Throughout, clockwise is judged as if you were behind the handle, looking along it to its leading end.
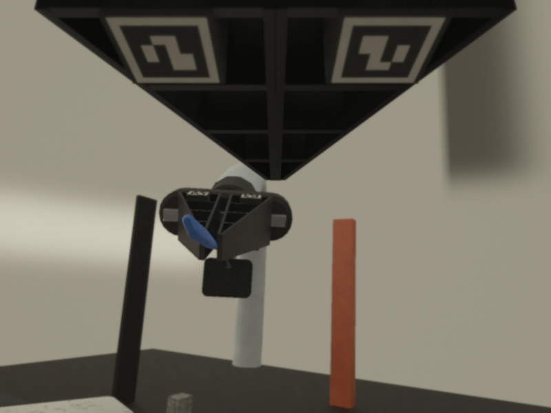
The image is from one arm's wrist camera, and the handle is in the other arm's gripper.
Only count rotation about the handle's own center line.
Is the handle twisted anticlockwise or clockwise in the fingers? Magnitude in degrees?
Clockwise, 28 deg
